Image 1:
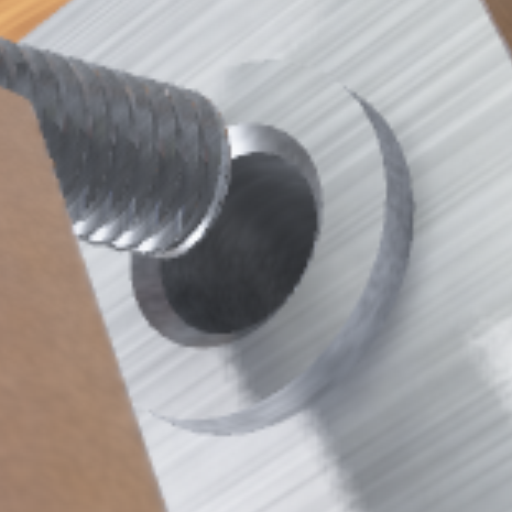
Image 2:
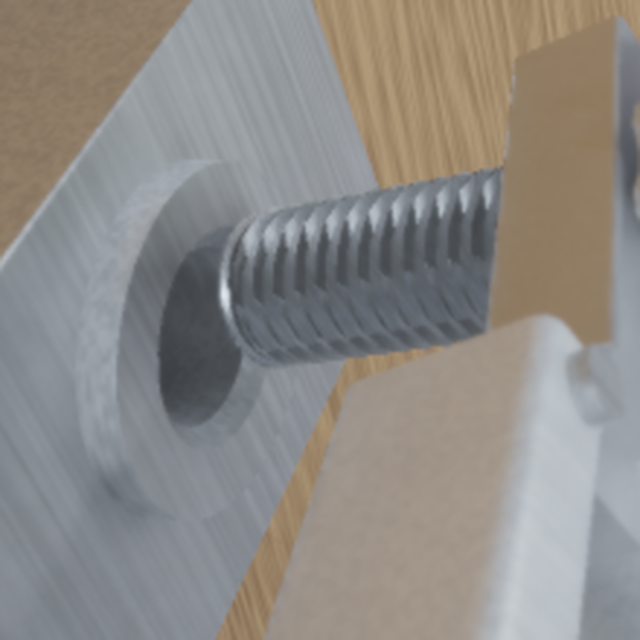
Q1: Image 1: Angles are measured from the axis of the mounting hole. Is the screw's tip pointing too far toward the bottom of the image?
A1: No
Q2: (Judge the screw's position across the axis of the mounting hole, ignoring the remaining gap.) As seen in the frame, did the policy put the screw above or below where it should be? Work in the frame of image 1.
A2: Above
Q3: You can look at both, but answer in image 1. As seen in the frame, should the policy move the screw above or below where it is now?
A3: Below
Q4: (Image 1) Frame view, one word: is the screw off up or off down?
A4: up
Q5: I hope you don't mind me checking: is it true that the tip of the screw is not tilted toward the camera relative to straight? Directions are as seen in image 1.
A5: No
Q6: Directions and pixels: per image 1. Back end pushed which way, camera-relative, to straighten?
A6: Toward the camera.
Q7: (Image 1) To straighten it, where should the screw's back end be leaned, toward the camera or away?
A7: It should be leaned toward the camera.
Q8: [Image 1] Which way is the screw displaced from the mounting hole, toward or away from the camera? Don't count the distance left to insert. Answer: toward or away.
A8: away
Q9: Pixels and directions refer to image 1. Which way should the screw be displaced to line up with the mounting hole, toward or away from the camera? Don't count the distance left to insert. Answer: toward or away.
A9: toward
